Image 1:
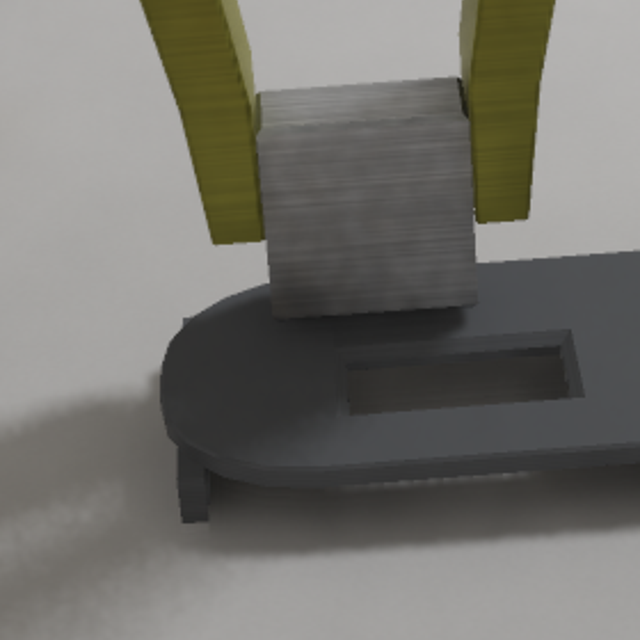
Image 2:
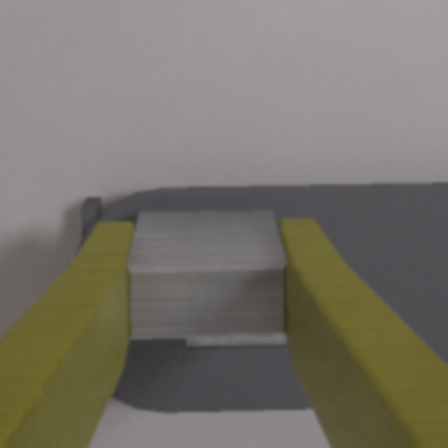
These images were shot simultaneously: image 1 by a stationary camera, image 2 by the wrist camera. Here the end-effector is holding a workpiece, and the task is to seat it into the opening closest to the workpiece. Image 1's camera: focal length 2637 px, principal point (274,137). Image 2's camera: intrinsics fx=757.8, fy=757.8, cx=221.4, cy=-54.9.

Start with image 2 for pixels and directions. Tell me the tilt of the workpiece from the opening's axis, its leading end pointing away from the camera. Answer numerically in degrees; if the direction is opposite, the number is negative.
0

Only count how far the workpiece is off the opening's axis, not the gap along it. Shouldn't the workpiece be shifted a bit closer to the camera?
No

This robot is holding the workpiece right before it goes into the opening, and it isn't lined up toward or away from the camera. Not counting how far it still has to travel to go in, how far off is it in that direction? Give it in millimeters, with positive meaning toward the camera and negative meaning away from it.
+16.1 mm

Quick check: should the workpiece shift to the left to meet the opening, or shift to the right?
It should shift to the right.

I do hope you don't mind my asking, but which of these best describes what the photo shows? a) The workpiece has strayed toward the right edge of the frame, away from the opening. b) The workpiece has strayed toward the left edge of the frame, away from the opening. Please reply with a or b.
b
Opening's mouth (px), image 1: (456,371)
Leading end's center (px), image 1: (373,293)
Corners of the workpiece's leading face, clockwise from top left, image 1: (277,280), (466,266), (472,306), (278,320)
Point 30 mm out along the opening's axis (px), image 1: (441,134)
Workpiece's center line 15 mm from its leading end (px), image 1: (365,180)
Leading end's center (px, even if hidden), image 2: (205,239)
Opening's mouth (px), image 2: (252,320)
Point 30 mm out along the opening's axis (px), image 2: (266,423)
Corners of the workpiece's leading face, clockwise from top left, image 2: (143,214), (267,211), (268,264), (143,266)
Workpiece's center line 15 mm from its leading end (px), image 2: (206,274)
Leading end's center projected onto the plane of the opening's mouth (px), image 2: (205,235)
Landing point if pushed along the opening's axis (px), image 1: (374,305)
